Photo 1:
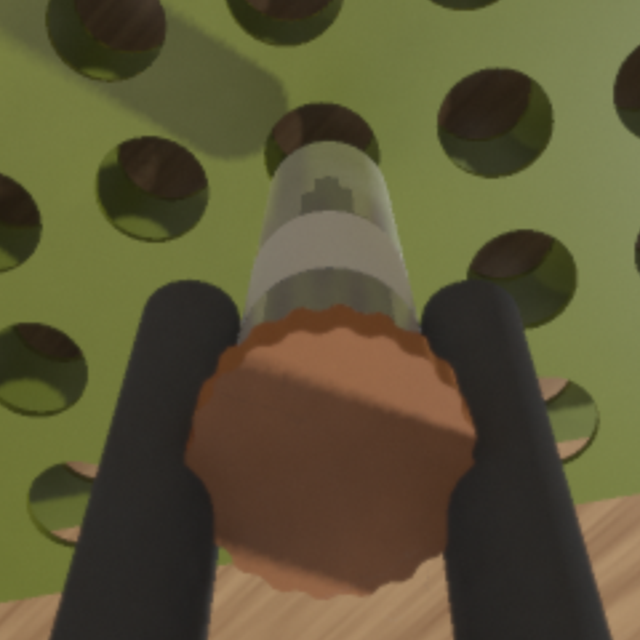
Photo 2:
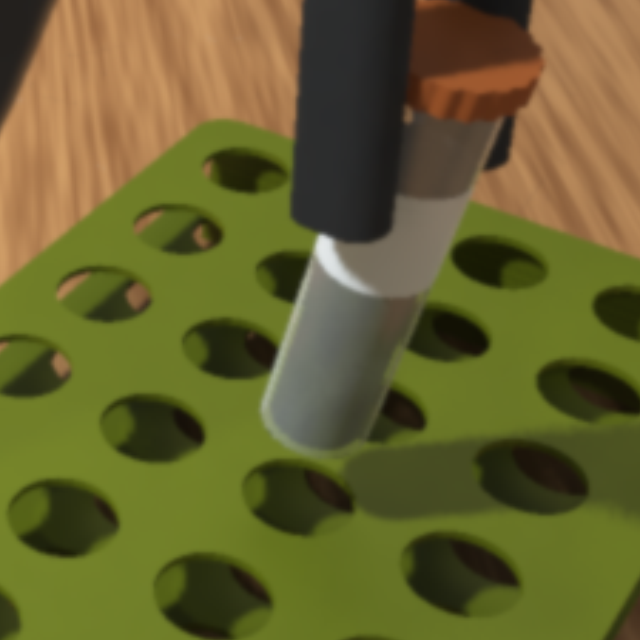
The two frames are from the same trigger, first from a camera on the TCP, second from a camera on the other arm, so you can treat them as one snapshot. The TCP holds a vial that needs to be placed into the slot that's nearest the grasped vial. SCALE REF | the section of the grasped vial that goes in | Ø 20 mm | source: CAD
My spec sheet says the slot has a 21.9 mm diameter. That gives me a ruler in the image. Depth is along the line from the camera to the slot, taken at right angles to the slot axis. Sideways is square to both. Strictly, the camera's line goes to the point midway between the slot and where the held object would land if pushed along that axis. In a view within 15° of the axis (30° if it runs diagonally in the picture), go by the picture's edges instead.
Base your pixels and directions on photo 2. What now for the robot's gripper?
Swing the vial's tail end 6.0 deg left and 4.1 deg away from the camera, pivoting on its tip. Move the vial 1.3 mm away from the camera. Then push it straight in.
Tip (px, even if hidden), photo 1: [328, 198]
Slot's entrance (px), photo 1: [321, 157]
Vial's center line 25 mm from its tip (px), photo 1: [328, 245]
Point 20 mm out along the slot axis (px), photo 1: [320, 199]
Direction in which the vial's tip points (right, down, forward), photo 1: [-0.01, -0.16, 0.99]
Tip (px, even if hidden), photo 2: [313, 422]
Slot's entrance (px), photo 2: [298, 496]
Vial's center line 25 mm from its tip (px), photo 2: [349, 326]
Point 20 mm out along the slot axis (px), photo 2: [315, 420]
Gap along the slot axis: 20.6 mm
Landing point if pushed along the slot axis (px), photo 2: [296, 500]
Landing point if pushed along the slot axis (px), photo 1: [328, 155]
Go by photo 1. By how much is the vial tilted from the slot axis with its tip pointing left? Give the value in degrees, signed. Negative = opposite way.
0.3
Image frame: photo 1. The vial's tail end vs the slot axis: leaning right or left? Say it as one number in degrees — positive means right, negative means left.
0.3
